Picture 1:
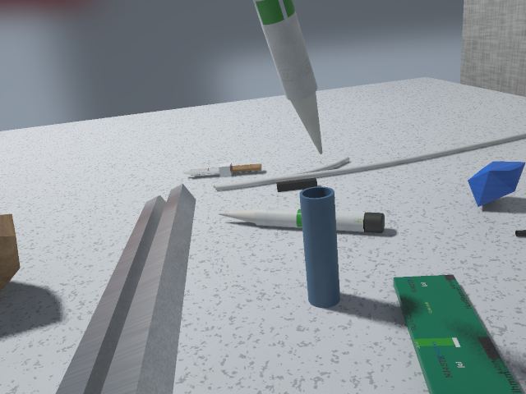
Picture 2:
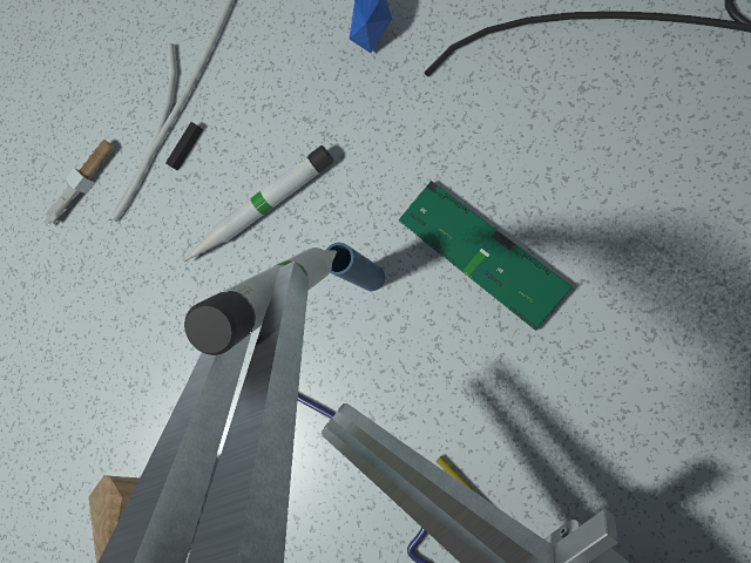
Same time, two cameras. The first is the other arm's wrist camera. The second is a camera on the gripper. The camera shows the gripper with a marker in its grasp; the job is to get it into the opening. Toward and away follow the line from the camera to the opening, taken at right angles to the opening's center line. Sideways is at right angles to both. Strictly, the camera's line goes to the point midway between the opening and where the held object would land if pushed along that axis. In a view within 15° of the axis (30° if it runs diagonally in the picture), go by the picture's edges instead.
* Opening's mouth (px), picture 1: (316, 192)
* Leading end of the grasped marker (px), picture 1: (321, 153)
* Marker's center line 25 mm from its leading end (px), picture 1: (306, 108)
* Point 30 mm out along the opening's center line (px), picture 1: (312, 134)
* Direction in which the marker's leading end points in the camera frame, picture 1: [0.33, 0.74, 0.59]
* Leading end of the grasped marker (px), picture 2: (335, 252)
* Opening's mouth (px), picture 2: (337, 258)
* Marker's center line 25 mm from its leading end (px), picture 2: (321, 260)
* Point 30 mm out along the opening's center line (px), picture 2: (315, 246)
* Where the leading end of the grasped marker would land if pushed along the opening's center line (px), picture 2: (350, 260)
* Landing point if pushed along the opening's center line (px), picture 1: (323, 196)

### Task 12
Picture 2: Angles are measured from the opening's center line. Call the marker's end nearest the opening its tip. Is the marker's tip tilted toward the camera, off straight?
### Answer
No.

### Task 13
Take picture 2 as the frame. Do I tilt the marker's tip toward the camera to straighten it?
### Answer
Yes.

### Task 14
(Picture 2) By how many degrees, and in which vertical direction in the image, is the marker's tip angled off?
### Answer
15° up

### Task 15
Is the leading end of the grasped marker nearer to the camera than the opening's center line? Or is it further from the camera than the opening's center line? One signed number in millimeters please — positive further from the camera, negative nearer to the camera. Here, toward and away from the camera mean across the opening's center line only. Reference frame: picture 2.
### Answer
-6.7

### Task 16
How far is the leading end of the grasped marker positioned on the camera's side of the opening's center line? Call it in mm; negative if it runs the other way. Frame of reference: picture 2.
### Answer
6.7

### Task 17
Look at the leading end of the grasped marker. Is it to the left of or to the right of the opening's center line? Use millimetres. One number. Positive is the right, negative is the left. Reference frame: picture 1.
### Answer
3.4
